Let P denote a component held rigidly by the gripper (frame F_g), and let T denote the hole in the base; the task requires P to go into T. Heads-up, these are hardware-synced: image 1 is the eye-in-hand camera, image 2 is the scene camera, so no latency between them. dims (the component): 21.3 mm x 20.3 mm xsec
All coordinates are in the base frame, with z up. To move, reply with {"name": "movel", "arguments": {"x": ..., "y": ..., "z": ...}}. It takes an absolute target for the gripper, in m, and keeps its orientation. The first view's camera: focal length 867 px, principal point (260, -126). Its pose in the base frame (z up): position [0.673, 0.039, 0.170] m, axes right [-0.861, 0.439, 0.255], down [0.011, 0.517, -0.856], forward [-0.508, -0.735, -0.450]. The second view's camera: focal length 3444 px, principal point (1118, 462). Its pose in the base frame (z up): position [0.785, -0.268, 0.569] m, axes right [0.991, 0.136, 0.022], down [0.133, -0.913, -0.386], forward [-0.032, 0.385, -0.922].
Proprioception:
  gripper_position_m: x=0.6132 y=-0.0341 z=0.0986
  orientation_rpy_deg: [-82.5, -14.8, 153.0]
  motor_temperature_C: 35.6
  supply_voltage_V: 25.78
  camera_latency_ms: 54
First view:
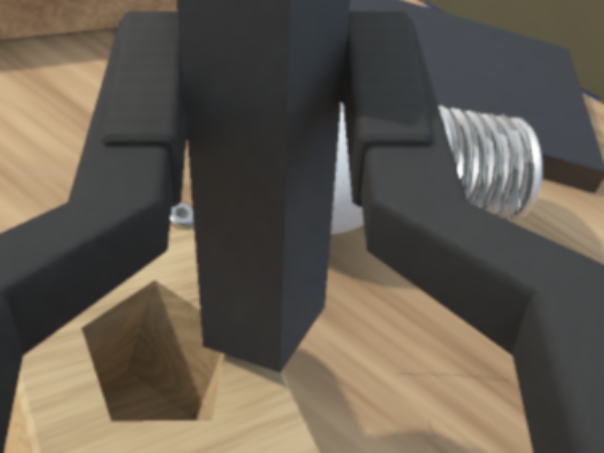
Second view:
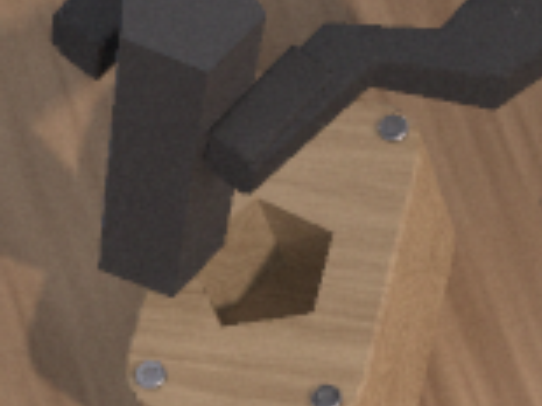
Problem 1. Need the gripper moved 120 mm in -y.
{"name": "movel", "arguments": {"x": 0.6132, "y": -0.1541, "z": 0.0986}}
